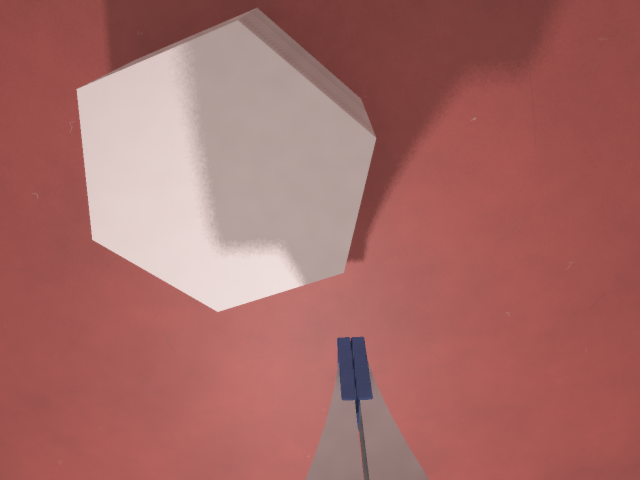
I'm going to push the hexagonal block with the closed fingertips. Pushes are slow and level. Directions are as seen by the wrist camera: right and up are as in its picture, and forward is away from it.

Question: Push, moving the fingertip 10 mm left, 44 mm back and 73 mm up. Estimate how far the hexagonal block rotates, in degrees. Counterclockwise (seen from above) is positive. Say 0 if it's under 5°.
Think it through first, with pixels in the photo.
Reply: The push goes from (350, 352) to (325, 128).
In the photo, it goes mostly up.
The center of mass is at (236, 163). Projected to the push's height, it's at (231, 178).
The push's line passes right of the center of mass.
Pushing up, right of the center of mass, turns it counterclockwise.
Answer: 44

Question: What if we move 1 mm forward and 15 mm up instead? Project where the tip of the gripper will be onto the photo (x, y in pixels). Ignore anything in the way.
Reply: (350, 312)

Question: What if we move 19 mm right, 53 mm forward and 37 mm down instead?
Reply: (382, 400)

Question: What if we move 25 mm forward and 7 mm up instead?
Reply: (346, 320)

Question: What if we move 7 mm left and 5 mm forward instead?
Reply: (332, 348)
